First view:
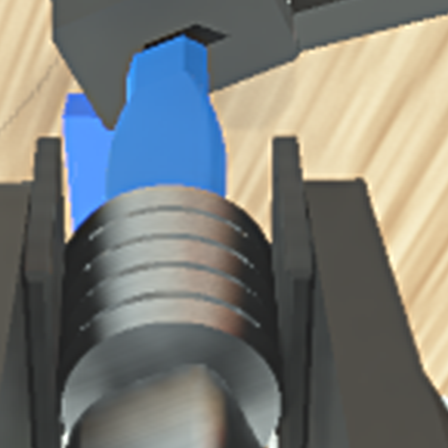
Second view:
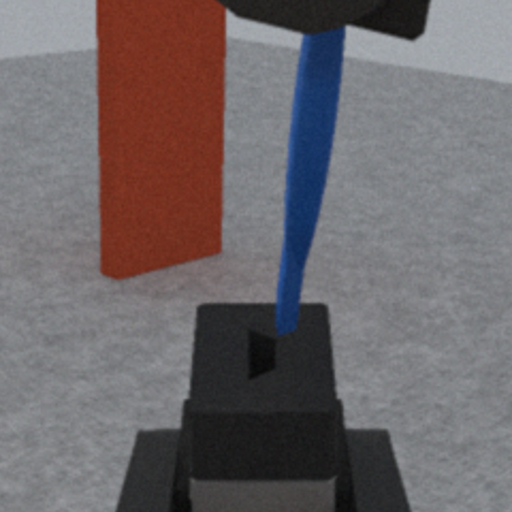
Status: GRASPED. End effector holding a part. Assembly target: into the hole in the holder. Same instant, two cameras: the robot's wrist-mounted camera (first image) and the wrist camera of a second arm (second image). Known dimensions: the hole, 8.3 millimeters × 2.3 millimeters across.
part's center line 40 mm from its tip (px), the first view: [170, 389]
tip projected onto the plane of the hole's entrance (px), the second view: [285, 350]
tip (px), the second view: [285, 317]
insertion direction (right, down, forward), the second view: [0.00, 0.85, 0.53]

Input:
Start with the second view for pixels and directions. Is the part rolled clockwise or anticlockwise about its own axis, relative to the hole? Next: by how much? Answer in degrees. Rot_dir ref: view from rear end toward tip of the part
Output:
0°

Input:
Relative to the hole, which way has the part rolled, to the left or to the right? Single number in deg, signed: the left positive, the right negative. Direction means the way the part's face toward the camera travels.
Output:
0
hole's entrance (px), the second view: [262, 353]
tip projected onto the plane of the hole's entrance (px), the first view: [160, 30]
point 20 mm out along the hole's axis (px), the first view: [193, 209]
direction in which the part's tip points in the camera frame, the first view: [-0.02, -0.52, 0.85]

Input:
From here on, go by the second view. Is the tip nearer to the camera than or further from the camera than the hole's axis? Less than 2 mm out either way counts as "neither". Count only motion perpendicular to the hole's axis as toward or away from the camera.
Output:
neither

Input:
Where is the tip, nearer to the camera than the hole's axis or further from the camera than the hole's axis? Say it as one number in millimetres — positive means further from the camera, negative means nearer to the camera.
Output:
0.6
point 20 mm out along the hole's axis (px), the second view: [262, 113]
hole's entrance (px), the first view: [176, 44]
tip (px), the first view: [162, 52]
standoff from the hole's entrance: 3.0 mm
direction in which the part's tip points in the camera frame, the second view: [-0.11, 0.84, 0.53]

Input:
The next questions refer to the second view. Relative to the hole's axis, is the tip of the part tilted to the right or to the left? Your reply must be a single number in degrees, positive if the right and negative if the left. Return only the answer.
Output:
-6

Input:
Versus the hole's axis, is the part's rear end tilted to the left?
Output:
no
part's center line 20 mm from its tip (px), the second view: [319, 72]
